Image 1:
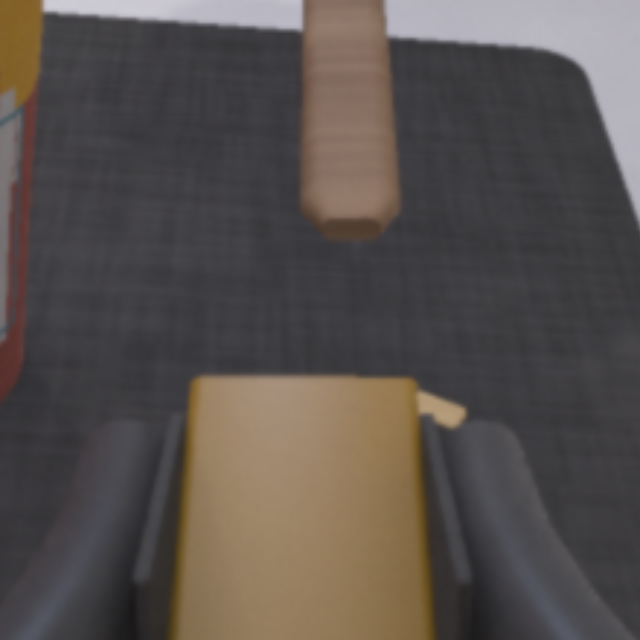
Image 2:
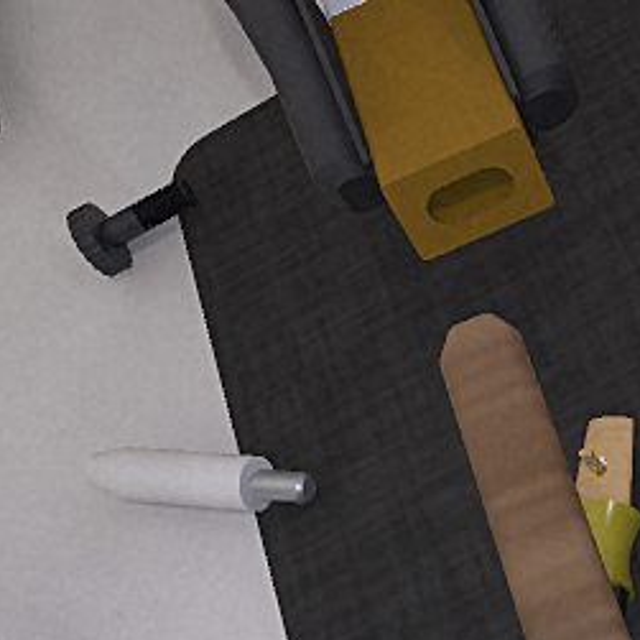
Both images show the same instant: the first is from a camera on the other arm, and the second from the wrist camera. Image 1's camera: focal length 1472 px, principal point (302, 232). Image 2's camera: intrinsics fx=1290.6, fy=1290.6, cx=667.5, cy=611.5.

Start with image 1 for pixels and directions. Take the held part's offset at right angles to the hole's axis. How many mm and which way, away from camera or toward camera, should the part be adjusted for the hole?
4.0 mm away from the camera.
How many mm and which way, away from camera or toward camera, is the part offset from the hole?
4.0 mm toward the camera.
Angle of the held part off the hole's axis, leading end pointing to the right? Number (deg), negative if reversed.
0
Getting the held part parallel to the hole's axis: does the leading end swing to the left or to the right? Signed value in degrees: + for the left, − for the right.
0
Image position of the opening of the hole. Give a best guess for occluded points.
(303, 435)
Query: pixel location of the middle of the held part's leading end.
(351, 229)
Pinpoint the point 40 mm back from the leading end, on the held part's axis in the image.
(344, 29)
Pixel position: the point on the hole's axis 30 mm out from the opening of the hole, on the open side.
(305, 231)
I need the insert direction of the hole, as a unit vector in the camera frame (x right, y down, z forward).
[-0.01, 0.62, -0.78]
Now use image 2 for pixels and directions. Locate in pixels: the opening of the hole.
(470, 196)
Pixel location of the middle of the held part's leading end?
(472, 327)
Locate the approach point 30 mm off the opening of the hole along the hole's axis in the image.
(529, 360)
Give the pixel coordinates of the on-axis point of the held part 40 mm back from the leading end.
(563, 596)
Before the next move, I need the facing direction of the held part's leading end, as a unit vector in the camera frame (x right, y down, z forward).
[-0.31, -0.82, 0.48]
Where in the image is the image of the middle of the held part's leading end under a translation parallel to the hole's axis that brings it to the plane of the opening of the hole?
(426, 188)
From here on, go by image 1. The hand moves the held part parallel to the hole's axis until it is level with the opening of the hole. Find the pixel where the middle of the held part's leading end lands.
(356, 403)
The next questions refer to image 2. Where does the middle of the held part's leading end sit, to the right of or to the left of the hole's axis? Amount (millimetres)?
Left, 5.2 mm
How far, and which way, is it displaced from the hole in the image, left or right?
5.2 mm left
